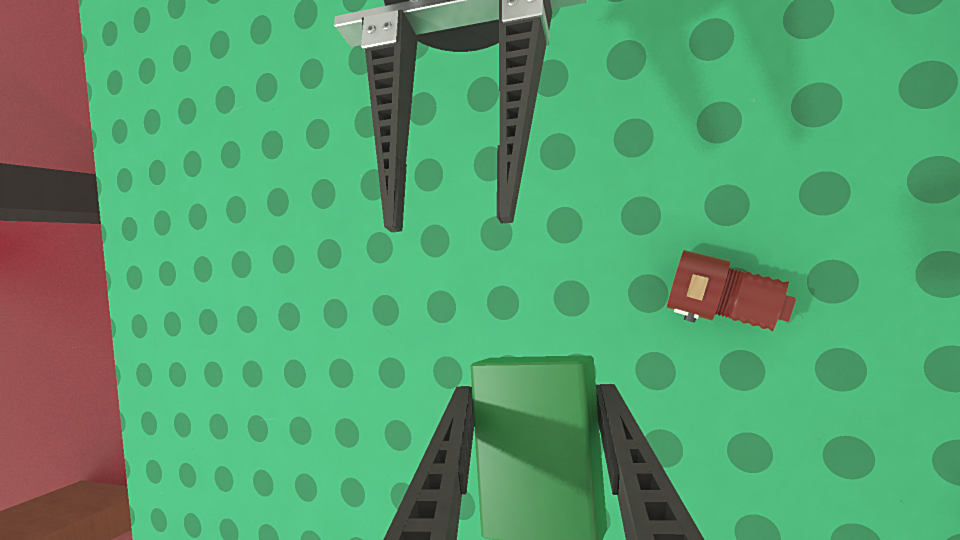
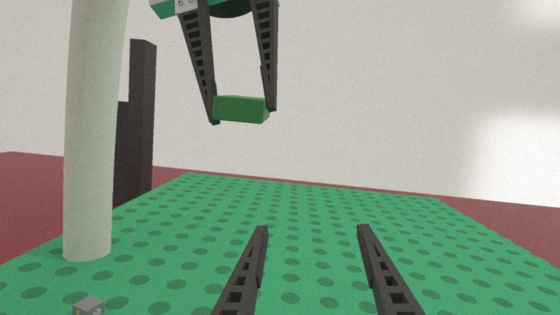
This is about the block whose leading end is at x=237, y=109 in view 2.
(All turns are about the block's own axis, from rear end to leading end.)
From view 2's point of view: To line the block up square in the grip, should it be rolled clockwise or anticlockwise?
Anticlockwise
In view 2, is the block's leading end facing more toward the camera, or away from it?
Toward
